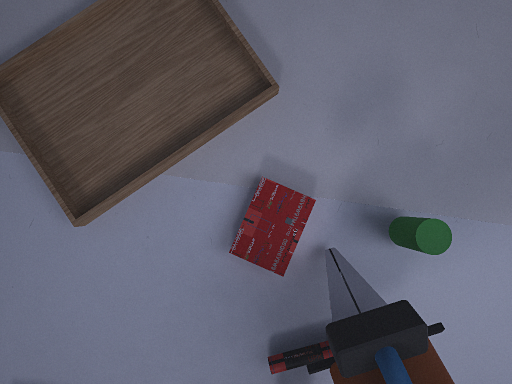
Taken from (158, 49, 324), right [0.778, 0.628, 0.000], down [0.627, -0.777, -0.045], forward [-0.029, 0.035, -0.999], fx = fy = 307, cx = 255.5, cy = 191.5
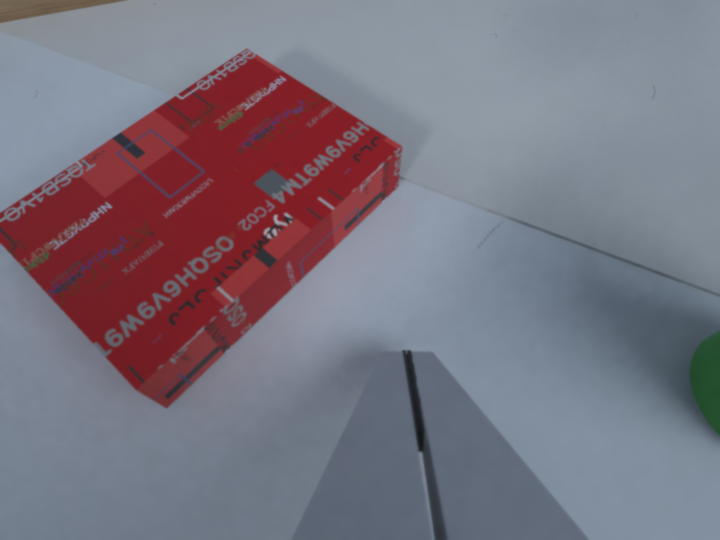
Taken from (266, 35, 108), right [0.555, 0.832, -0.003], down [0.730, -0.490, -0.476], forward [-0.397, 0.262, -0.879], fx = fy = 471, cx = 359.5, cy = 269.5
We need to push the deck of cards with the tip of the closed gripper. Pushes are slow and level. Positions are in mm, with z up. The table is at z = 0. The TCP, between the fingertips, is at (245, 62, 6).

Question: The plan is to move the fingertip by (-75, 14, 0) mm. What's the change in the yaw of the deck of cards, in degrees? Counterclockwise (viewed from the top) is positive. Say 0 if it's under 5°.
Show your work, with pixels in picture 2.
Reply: The push goes from (406, 358) to (291, 128).
In picture 2, it goes mostly up.
The center of mass is at (212, 203). Projected to the push's height, it's at (214, 208).
The push's line passes right of the center of mass.
Pushing up, right of the center of mass, turns it counterclockwise.
Answer: 39

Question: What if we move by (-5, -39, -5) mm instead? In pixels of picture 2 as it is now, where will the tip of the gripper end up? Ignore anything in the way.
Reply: (244, 442)
